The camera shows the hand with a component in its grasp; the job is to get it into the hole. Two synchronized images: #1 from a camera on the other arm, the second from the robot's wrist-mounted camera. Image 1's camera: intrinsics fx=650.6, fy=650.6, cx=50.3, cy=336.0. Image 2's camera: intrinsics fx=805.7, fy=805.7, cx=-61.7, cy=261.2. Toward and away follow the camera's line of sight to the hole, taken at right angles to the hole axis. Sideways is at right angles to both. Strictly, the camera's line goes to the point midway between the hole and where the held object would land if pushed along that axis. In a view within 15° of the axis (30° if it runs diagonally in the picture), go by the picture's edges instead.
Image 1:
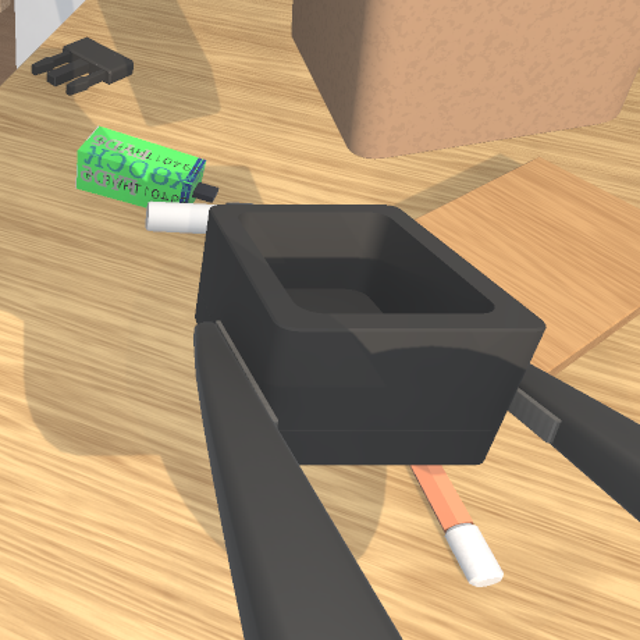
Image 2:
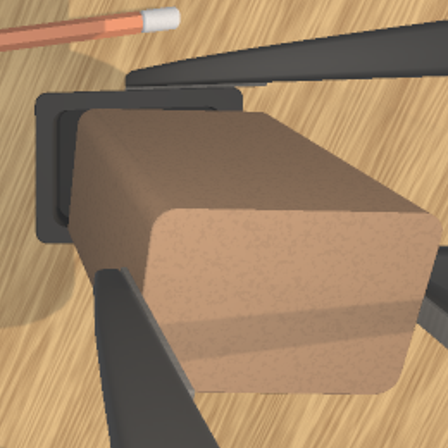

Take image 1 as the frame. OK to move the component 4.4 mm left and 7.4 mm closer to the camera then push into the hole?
Not yet. That move goes the wrong way. Swing the component's tail end 5° right and 19° farther from the camera, pivoting on its leading end. Roll it 4° counterclockwise, as seen from its tail end. Shift the component 4.4 mm left and 7.4 mm farther from the camera. Then slide it straight in.
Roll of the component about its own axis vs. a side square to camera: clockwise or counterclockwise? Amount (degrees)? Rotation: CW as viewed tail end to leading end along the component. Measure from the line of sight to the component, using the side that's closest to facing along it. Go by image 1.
counterclockwise, 22°
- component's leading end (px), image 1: (427, 65)
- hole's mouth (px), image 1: (348, 254)
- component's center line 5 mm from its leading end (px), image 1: (433, 35)
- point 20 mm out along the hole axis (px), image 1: (374, 157)
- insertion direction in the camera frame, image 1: [0.00, 0.85, 0.52]
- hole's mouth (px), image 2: (134, 168)
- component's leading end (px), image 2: (168, 178)
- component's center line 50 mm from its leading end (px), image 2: (238, 258)
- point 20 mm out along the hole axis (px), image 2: (133, 174)
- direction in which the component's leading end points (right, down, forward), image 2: [-0.01, -0.40, 0.92]
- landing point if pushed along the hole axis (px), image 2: (164, 166)
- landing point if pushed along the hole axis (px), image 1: (368, 273)
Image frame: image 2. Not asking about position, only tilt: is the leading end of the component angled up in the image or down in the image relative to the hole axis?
up
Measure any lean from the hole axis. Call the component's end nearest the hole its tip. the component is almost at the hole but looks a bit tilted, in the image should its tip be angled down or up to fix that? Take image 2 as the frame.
its tip should be angled down.
